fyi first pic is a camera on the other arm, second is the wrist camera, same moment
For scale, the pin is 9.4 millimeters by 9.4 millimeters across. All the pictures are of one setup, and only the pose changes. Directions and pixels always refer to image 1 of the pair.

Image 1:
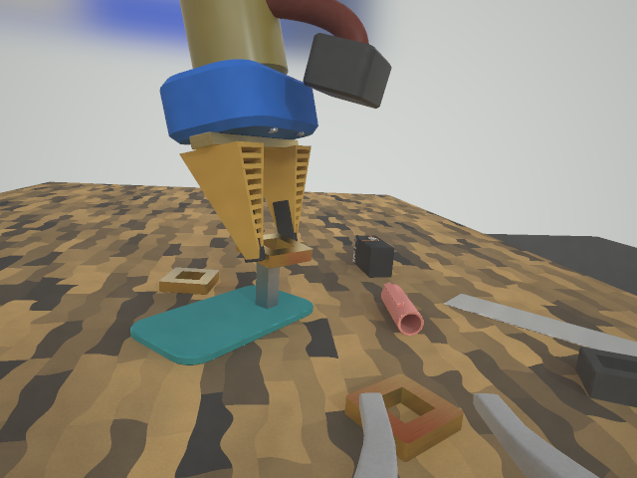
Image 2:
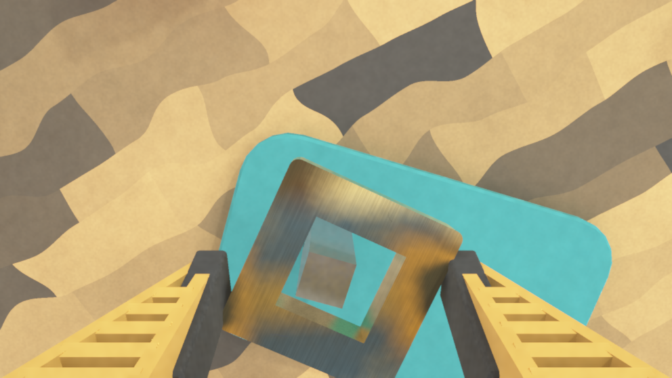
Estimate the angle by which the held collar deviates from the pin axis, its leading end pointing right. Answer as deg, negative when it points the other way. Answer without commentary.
-4.6
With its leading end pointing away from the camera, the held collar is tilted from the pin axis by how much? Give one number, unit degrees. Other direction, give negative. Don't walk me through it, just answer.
4.0
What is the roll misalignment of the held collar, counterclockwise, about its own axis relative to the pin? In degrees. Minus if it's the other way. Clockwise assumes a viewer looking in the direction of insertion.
-8.4
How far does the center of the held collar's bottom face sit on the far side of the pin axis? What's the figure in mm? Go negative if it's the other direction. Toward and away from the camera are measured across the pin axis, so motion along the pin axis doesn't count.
-4
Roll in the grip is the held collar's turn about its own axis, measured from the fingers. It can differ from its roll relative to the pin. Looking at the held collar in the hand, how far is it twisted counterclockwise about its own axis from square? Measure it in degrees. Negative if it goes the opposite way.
-25.0

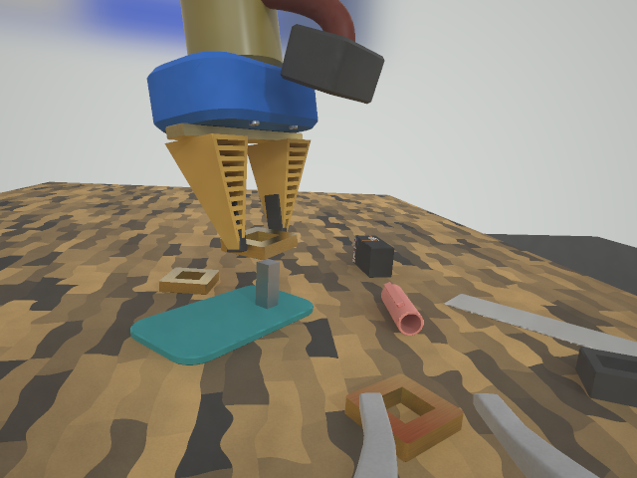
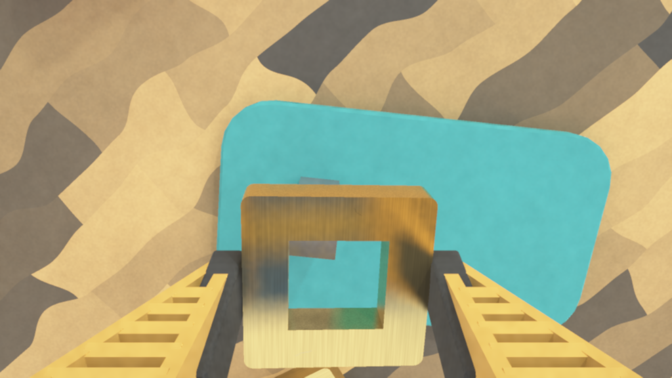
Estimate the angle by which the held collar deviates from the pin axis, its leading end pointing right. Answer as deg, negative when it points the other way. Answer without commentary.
3.7
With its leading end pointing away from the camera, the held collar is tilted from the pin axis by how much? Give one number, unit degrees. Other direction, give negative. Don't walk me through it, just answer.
2.7
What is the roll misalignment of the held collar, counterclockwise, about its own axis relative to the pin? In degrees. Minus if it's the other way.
4.2
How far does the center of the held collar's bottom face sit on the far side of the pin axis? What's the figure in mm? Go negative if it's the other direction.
-1
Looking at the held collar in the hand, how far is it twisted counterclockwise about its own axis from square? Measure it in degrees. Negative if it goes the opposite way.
-2.0
